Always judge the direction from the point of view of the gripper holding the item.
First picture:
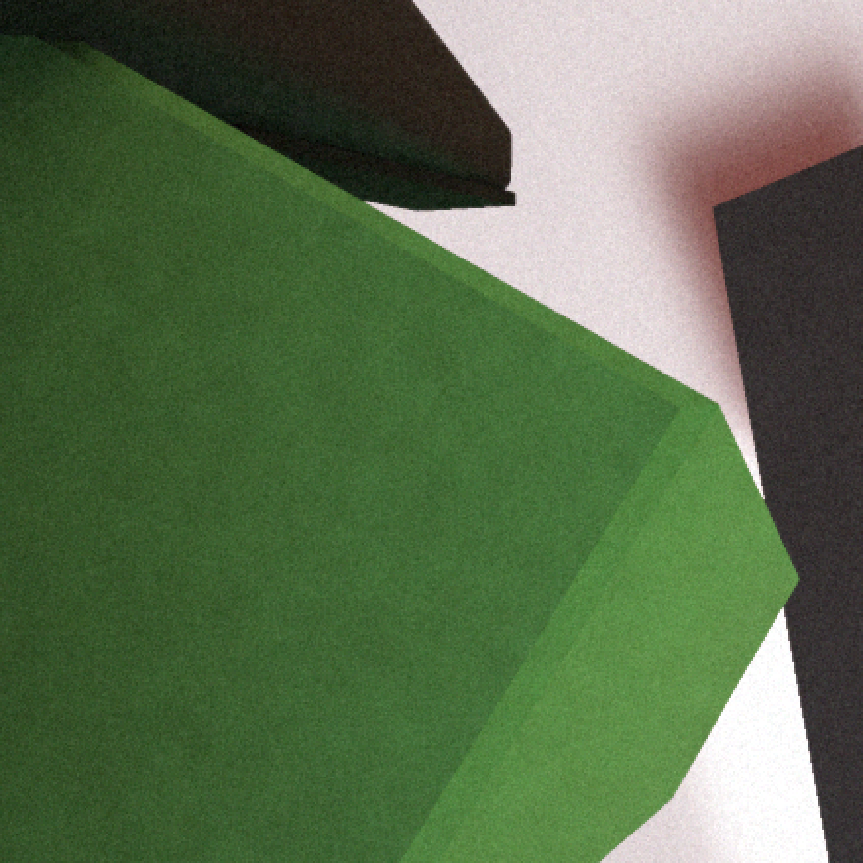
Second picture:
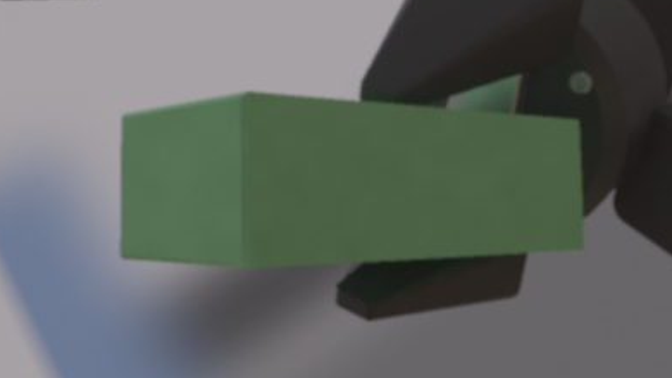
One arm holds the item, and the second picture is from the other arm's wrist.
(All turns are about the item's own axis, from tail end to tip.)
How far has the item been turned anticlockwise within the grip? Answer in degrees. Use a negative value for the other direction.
-29
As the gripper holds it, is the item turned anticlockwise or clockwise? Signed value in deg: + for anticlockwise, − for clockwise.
-29
